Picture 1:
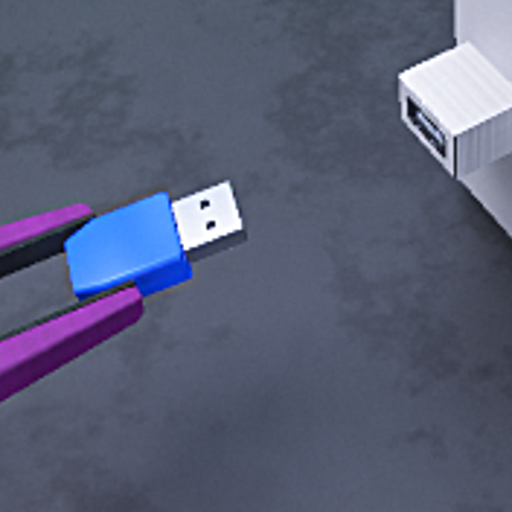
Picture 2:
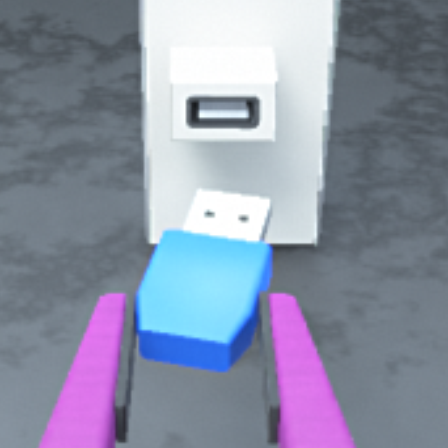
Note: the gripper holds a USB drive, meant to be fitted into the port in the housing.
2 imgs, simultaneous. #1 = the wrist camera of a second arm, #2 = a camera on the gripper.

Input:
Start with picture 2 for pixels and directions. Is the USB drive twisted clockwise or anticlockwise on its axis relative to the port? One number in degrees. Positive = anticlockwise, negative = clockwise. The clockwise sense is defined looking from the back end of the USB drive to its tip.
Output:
0
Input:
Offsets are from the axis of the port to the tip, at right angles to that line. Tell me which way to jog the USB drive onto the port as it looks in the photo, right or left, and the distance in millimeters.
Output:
Left, 1 millimeter
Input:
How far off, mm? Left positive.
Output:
-1 mm
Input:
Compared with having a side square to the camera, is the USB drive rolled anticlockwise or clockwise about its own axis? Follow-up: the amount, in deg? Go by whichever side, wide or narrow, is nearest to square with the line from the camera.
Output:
15 degrees anticlockwise
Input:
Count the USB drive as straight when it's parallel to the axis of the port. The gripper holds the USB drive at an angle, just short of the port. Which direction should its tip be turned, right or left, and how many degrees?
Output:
Left, 14 degrees
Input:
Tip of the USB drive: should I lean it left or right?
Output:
Left.
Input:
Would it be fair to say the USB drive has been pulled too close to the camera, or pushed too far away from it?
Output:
pulled
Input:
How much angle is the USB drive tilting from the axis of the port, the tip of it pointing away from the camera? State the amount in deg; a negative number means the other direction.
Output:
-9
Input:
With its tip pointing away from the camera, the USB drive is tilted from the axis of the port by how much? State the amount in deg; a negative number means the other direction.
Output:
-9
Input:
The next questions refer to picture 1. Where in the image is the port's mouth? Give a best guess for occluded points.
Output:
[426, 127]
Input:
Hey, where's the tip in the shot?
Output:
[239, 210]
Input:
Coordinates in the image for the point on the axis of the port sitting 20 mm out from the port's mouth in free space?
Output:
[341, 168]
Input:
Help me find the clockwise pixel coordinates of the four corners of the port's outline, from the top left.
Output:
[409, 100], [443, 137], [443, 153], [410, 117]
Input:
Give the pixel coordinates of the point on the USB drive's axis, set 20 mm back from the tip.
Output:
[140, 249]
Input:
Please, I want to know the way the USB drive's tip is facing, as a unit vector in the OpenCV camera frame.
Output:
[0.93, -0.35, 0.07]
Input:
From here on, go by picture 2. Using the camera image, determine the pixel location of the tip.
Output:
[234, 205]
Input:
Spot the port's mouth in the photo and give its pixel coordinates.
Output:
[223, 112]
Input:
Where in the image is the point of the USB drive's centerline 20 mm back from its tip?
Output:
[205, 288]
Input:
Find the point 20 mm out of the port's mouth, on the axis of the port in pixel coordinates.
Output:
[225, 159]
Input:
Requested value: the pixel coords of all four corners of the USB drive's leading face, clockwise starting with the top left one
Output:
[197, 189], [271, 199], [270, 221], [198, 210]
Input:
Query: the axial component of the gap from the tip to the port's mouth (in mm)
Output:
43
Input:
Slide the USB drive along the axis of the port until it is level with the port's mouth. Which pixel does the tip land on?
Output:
[228, 95]
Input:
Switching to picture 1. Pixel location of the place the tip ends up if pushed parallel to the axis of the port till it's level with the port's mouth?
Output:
[428, 117]
